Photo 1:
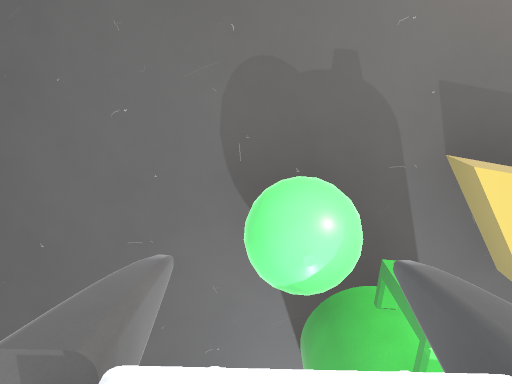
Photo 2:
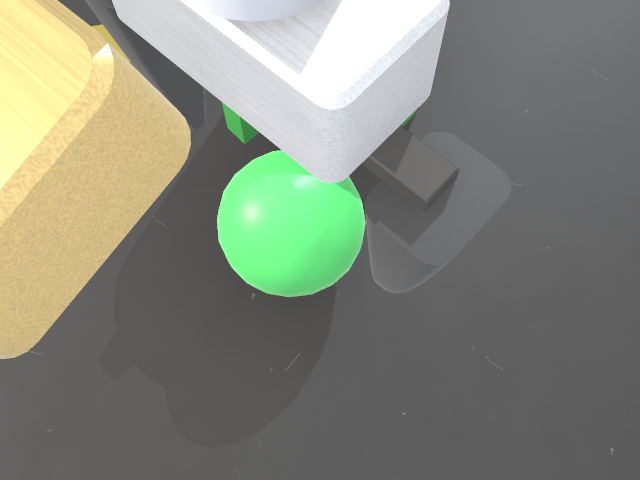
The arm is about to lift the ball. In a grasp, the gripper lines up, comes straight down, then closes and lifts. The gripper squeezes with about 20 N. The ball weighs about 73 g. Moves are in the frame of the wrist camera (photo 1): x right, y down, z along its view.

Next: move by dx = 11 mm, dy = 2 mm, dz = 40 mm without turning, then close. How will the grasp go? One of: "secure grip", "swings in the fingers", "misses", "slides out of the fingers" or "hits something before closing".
slides out of the fingers

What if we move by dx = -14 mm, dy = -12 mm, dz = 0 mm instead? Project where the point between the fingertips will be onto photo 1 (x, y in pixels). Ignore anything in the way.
[244, 231]

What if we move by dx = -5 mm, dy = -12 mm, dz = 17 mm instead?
[268, 228]

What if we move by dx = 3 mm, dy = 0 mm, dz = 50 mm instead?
[283, 246]
